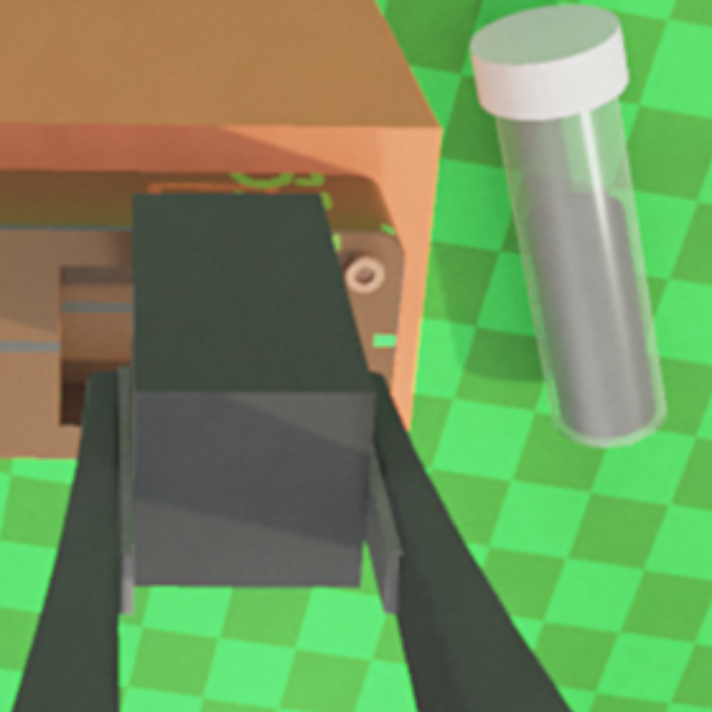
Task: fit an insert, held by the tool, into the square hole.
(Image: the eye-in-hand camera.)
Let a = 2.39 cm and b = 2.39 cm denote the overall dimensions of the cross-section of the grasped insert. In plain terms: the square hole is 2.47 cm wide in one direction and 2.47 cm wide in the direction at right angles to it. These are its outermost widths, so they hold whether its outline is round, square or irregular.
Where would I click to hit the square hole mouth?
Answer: (152, 348)

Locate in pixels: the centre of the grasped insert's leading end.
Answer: (224, 276)

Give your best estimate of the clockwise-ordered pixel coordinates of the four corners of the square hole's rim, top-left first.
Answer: (59, 265), (249, 267), (240, 428), (58, 426)

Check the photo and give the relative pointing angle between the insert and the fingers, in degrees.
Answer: 1°

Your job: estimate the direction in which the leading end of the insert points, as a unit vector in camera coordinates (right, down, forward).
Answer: [0.01, -0.38, 0.93]

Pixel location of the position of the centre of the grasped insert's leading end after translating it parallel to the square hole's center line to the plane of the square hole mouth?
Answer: (223, 275)

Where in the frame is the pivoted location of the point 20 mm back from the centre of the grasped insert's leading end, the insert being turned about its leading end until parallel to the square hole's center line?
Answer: (235, 358)

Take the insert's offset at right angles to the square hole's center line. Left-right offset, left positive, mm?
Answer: -10 mm

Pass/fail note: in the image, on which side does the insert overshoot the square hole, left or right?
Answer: Right

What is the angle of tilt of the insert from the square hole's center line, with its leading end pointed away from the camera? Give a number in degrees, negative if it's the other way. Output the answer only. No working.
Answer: 0

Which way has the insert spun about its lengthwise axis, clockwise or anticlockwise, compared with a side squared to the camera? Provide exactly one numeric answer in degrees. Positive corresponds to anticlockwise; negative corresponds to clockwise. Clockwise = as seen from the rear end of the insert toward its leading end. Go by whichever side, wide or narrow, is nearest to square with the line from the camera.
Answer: -8

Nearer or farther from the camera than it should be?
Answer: nearer

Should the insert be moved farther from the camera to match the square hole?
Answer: Yes
